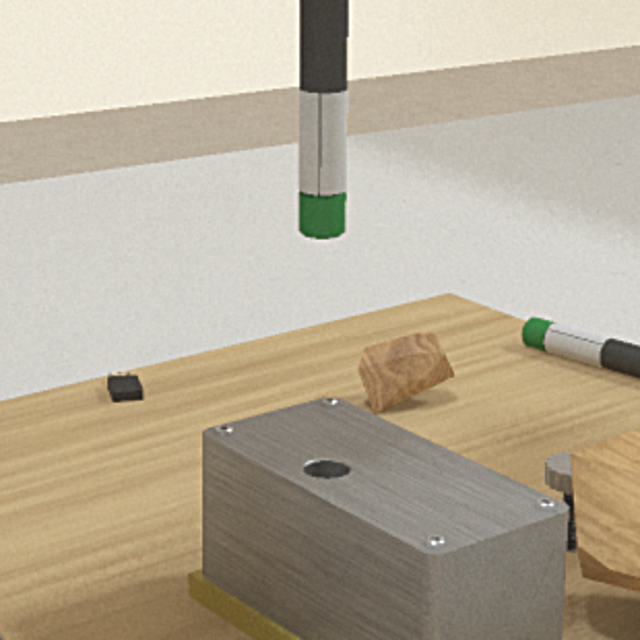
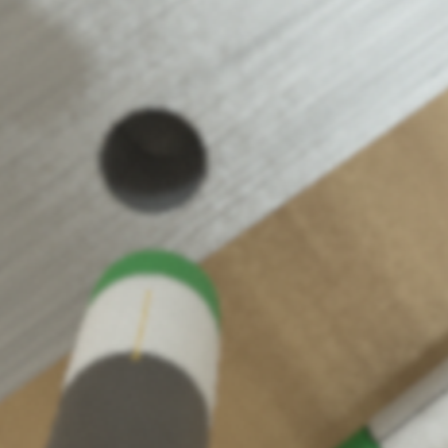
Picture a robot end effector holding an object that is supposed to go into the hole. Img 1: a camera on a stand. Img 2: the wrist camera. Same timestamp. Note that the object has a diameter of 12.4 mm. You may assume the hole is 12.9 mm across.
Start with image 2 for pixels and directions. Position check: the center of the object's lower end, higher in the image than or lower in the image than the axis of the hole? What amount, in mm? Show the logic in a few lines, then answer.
Leading end at (155, 310), hole at (153, 162)
Gap along the axis ≈ 67.2 mm
Pushed straight in, it lands at (181, 181)
Its miss has a component of 19.5 px toward the bottom of the picture
Scale that way ≈ 8.24 px/mm
Offset = 19.5 / 8.24 = 2.4 mm
So: 2.4 mm lower

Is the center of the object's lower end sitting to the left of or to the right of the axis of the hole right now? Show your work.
Leading end at (155, 310), hole at (153, 162)
Gap along the axis ≈ 67.2 mm
Pushed straight in, it lands at (181, 181)
Its miss has a component of 28.5 px to the right
Scale that way ≈ 8.34 px/mm
Offset = 28.5 / 8.34 = 3.4 mm
So: Right
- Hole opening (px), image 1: (326, 468)
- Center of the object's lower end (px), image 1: (322, 233)
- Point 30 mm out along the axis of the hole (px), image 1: (328, 364)
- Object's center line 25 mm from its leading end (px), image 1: (322, 140)
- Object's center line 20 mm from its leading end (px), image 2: (144, 365)
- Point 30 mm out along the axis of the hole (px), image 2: (140, 210)
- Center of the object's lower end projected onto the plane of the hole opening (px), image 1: (318, 473)

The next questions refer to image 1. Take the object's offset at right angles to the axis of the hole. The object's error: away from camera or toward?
Toward the camera.
